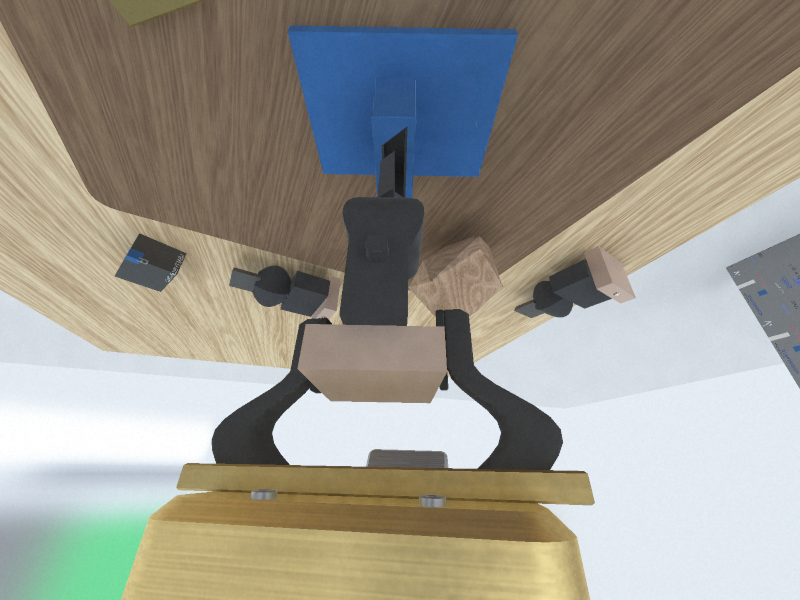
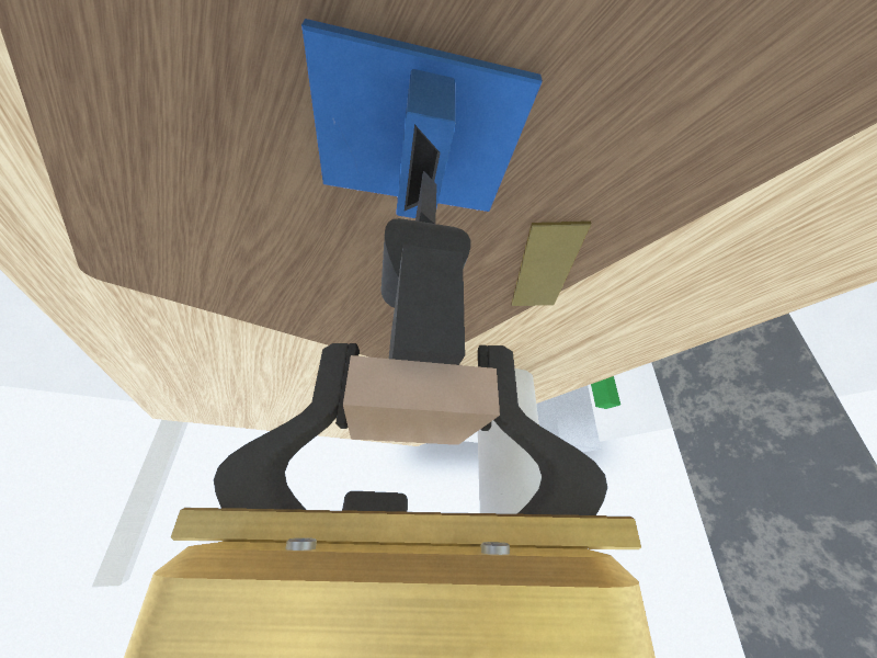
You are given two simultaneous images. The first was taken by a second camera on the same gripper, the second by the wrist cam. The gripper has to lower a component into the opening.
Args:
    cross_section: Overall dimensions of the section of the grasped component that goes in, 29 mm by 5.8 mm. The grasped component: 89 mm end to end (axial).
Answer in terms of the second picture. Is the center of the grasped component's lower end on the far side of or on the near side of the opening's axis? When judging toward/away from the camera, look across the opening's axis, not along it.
Far side
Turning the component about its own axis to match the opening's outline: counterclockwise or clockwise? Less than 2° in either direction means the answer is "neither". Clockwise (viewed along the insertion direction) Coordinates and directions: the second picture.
neither
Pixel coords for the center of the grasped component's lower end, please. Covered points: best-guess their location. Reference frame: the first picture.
[388, 179]
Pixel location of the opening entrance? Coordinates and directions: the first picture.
[394, 168]
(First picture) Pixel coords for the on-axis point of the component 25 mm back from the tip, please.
[386, 223]
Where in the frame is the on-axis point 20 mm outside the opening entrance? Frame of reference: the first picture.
[393, 199]
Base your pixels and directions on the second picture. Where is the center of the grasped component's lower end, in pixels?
[425, 202]
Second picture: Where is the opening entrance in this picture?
[422, 175]
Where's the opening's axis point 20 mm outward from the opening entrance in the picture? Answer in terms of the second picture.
[419, 210]
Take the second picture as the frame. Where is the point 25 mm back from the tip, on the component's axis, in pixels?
[422, 250]
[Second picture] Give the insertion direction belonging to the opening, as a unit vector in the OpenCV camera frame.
[0.02, -0.88, 0.48]
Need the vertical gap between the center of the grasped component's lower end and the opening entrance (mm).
11.6
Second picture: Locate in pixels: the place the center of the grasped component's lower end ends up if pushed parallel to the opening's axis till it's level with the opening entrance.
[426, 183]
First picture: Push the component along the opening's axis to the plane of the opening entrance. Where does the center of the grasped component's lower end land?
[389, 162]
